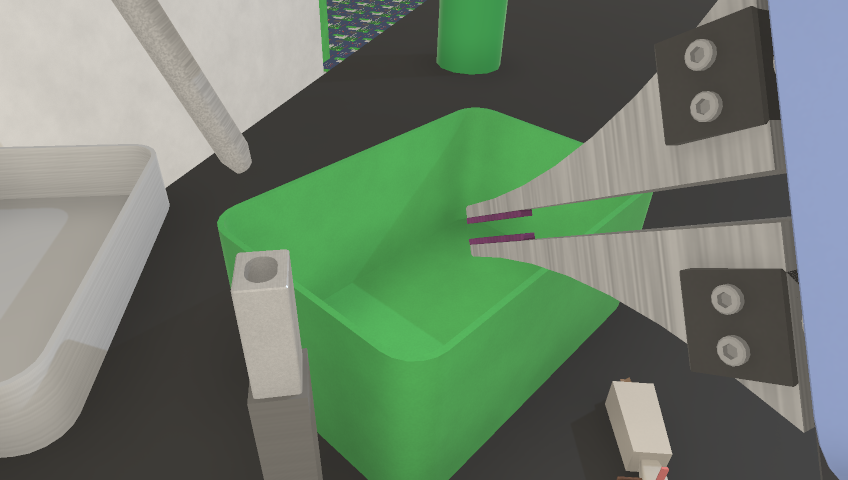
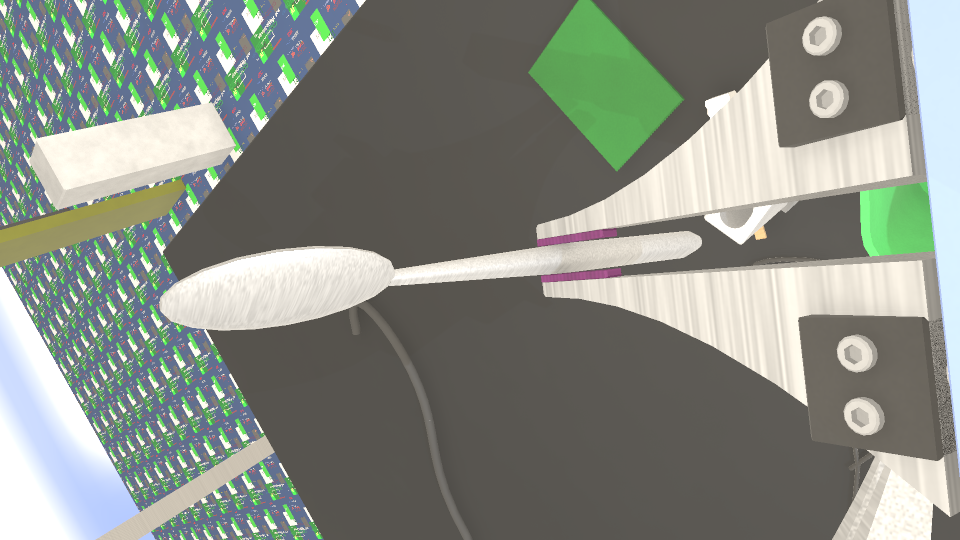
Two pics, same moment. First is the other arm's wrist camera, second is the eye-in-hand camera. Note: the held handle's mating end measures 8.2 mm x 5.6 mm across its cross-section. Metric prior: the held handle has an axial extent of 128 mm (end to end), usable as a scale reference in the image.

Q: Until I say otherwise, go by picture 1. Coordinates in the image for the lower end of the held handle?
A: [244, 166]

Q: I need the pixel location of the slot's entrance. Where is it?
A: [261, 269]

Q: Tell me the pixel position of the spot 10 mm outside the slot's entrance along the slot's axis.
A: [255, 237]

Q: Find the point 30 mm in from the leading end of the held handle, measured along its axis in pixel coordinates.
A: [163, 43]

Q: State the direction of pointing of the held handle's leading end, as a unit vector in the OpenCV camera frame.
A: [0.34, 0.73, 0.60]

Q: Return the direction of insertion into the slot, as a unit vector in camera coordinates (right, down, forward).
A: [-0.03, 0.81, 0.58]

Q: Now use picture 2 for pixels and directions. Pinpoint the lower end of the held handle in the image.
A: [694, 243]

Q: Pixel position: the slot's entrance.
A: [736, 211]

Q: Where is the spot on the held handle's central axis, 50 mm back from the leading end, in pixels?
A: [540, 260]

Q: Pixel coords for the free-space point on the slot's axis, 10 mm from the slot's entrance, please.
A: [723, 221]

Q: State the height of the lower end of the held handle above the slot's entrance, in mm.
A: 29.3 mm

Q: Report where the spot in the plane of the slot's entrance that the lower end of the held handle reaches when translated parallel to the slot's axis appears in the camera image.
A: [736, 210]

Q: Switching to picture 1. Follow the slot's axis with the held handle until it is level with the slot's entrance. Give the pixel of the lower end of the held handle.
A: [261, 268]

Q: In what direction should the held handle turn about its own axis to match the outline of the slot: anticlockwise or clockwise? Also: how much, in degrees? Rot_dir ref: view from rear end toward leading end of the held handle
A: Anticlockwise, 15 degrees

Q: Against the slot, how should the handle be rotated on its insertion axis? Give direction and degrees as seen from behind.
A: Anticlockwise 15°

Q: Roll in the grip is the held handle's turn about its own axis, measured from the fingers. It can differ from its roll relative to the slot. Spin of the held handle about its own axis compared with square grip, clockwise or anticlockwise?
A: Anticlockwise
